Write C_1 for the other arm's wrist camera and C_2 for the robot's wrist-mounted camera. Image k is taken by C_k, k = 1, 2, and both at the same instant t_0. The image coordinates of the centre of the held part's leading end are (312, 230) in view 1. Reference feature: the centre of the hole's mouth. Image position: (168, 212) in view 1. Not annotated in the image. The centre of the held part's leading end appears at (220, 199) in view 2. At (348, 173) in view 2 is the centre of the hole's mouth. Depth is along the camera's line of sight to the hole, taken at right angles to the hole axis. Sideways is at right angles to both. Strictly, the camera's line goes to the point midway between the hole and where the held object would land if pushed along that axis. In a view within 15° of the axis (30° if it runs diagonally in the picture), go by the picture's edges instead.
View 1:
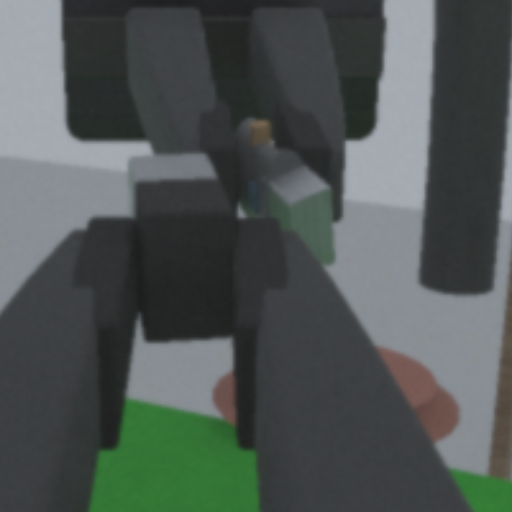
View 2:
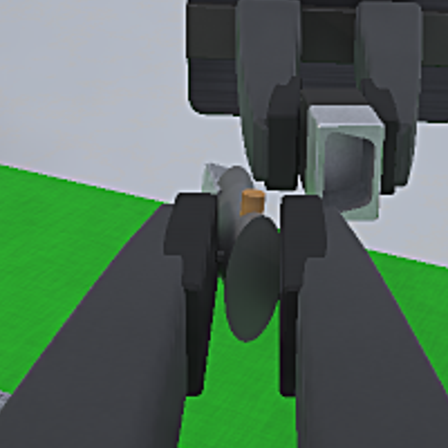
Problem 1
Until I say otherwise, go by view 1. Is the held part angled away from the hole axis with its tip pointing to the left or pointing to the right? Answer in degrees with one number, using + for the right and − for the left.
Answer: +6

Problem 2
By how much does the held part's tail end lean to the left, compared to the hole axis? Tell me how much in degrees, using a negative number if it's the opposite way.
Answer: +6

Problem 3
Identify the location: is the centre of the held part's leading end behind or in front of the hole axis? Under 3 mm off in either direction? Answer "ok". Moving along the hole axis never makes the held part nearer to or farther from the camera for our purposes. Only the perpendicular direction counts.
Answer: Behind

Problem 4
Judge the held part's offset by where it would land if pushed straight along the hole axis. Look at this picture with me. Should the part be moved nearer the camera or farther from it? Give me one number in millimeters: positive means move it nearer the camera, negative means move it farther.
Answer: +12.8 mm

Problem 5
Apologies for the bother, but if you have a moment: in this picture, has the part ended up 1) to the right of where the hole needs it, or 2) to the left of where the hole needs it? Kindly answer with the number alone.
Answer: 1

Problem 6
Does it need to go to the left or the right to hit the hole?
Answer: left

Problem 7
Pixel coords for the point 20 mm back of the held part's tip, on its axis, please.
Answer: (271, 189)

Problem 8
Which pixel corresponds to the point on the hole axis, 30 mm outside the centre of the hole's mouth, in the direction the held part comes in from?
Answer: (150, 152)

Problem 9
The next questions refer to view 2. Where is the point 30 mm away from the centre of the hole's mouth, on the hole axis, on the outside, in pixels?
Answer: (385, 246)

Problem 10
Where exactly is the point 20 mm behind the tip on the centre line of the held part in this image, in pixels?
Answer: (240, 248)

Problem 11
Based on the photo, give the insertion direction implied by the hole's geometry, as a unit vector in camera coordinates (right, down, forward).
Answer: [-0.11, -0.36, 0.93]

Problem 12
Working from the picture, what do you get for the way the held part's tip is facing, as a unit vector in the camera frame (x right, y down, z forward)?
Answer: [-0.22, -0.37, 0.90]

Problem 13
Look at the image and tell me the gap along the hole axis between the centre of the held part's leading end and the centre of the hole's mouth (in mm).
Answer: 0.5 mm

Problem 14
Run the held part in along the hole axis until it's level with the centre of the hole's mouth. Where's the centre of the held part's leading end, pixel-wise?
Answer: (220, 198)

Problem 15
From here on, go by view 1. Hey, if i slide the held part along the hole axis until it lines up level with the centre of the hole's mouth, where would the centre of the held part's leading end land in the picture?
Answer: (313, 231)

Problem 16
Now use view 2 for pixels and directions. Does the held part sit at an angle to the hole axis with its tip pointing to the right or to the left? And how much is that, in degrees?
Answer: Left, 6 degrees

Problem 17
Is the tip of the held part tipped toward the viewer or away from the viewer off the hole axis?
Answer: Toward
